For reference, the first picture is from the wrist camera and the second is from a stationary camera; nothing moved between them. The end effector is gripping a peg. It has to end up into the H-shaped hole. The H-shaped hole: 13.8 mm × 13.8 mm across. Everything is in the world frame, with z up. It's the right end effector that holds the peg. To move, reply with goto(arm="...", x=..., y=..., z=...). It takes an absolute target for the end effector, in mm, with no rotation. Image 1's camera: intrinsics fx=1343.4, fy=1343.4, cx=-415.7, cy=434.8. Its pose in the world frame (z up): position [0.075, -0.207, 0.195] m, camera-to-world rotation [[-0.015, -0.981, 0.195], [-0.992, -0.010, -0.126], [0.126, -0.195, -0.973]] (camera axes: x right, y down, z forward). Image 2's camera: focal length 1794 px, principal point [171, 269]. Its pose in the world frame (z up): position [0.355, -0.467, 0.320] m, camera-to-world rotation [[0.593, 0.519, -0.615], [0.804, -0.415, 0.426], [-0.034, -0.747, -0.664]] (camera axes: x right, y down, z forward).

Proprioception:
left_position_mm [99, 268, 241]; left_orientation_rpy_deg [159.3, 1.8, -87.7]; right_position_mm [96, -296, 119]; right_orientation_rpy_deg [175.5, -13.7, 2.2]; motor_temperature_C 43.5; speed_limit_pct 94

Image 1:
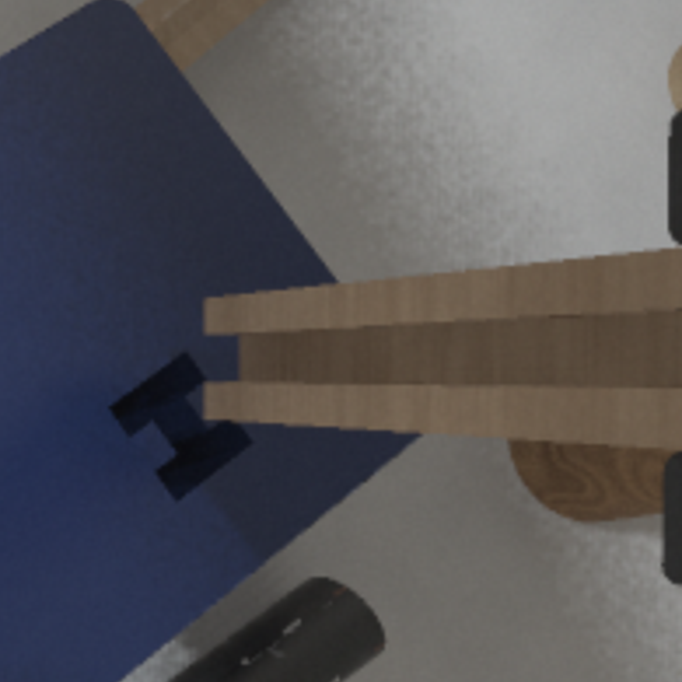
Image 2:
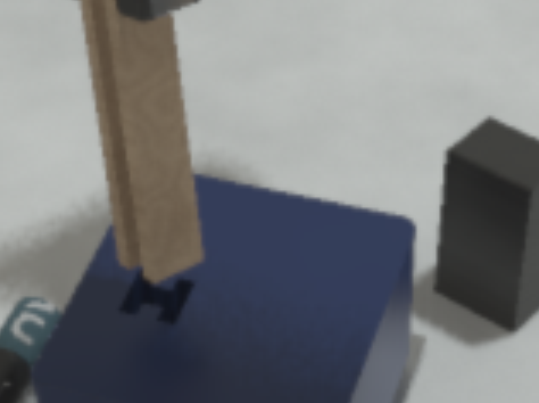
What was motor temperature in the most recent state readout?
43.5 C
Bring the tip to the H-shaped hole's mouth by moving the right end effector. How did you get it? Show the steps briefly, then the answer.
Now at [96, -296, 119]
Move by [-5, 2, -15]
x: 96 - 5 = 91
y: -296 + 2 = -294
z: 119 - 15 = 104
Answer: goto(arm="right", x=91, y=-294, z=104)
